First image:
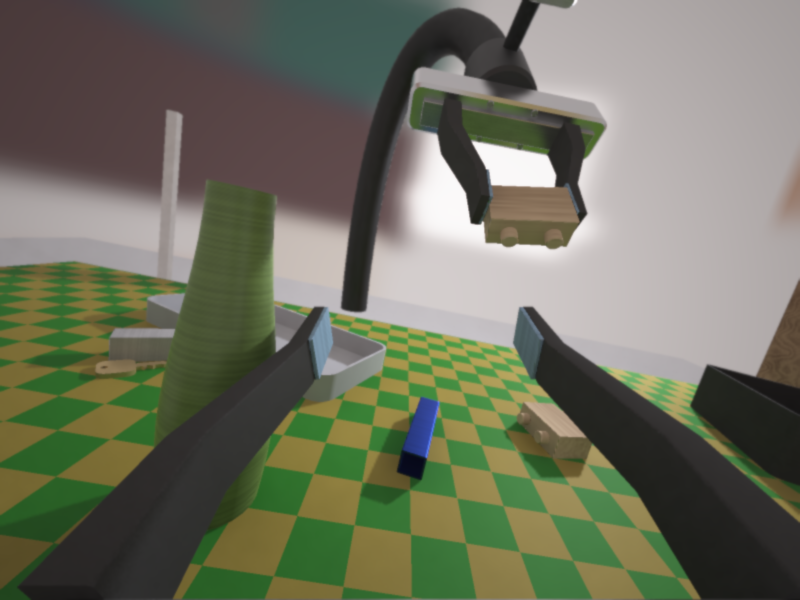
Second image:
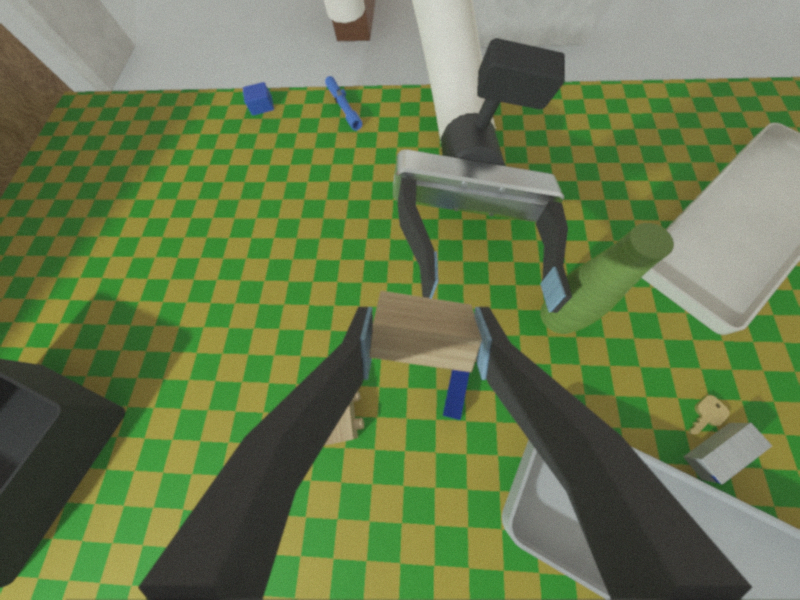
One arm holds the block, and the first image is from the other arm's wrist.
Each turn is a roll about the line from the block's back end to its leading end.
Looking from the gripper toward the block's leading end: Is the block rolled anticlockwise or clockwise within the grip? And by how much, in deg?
Clockwise, 9°
